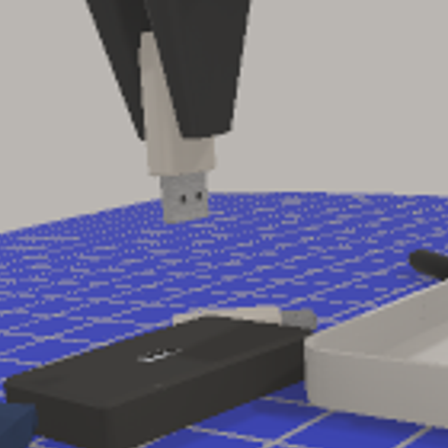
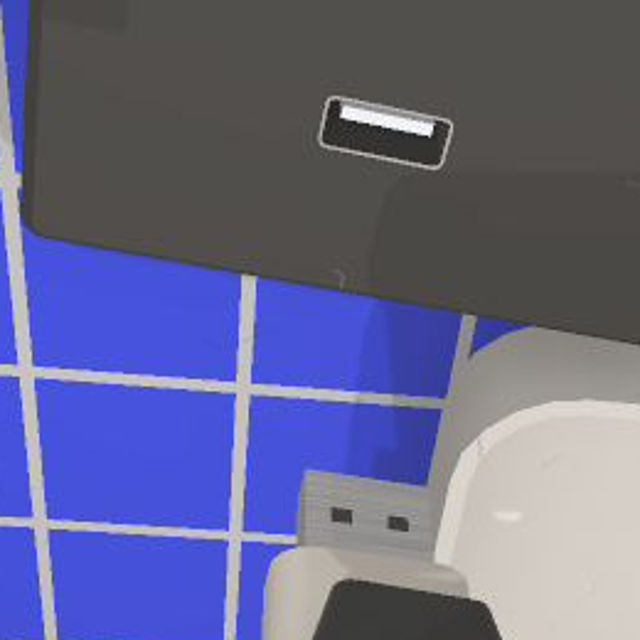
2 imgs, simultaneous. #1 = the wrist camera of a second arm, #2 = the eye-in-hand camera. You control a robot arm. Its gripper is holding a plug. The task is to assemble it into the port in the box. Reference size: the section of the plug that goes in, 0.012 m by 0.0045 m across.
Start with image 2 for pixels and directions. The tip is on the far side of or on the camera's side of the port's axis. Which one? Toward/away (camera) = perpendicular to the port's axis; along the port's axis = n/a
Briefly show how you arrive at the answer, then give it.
Image 2: tip at (363, 493), port at (385, 133)
Image 1: tip at (186, 219), port at (157, 355)
Let g be the gap along the axis, d the offset away from image 2's camera, and s the offset to the right in image 2
s ≈ -3.6 mm
In image 2 it looks 31.9 mm out along the axis: 0.51 g + 0.86 d + 0.02 s = 31.9
In image 1 it looks 33.2 mm out along the axis: 0.97 g - 0.14 d + 0.21 s = 33.2
Solving: g = 37.2 mm, d = 15.1 mm
So: Far side
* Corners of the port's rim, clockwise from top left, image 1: (133, 359), (168, 348), (181, 350), (146, 361)
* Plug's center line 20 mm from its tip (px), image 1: (180, 141)
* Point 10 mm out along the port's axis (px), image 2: (388, 188)
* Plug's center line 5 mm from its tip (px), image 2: (364, 531)
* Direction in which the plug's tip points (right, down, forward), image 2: [-0.04, -0.78, 0.63]
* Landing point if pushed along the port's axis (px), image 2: (356, 259)
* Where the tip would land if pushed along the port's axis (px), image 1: (198, 361)
